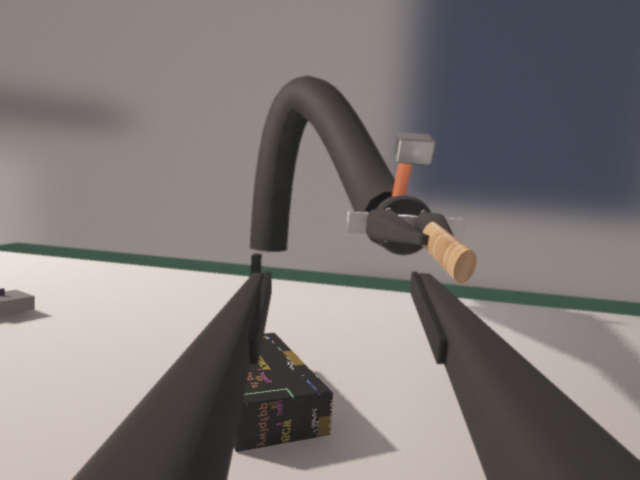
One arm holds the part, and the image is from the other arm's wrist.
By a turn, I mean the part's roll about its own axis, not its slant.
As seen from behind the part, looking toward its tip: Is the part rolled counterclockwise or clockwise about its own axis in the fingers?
counterclockwise

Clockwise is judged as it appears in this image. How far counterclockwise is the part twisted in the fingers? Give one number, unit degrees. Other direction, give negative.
-12

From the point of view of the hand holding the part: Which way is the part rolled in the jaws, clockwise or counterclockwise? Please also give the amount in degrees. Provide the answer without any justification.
counterclockwise, 12°
